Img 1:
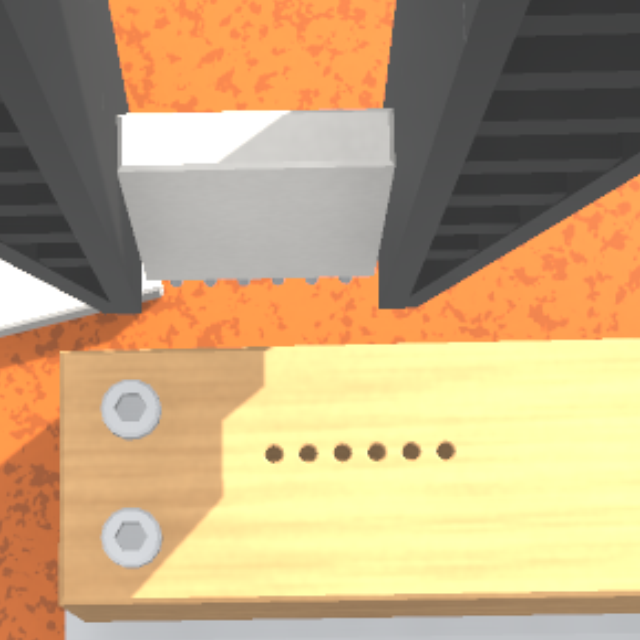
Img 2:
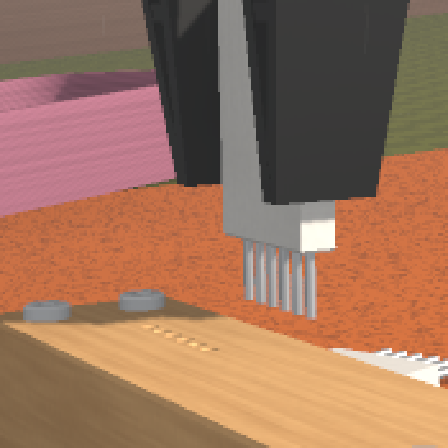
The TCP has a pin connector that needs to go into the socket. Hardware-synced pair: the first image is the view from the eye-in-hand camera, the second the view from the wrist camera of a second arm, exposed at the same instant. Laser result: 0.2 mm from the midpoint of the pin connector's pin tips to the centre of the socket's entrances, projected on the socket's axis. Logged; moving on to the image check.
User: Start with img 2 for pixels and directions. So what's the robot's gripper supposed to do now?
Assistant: Shift the pin connector 9 mm left and 12 mm closer to the camera. Then slide it straight in.
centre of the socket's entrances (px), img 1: (359, 452)
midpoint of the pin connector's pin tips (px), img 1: (260, 279)
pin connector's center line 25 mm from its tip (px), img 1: (256, 166)
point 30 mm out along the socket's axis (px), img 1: (377, 361)
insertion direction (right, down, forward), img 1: [0.04, 0.15, 0.99]
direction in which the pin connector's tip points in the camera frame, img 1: [0.03, 0.15, 0.99]
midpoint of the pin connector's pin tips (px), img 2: (279, 307)
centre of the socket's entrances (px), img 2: (179, 337)
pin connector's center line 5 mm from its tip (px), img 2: (277, 255)
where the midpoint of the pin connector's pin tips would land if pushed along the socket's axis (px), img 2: (279, 310)
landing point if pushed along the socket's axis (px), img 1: (261, 280)
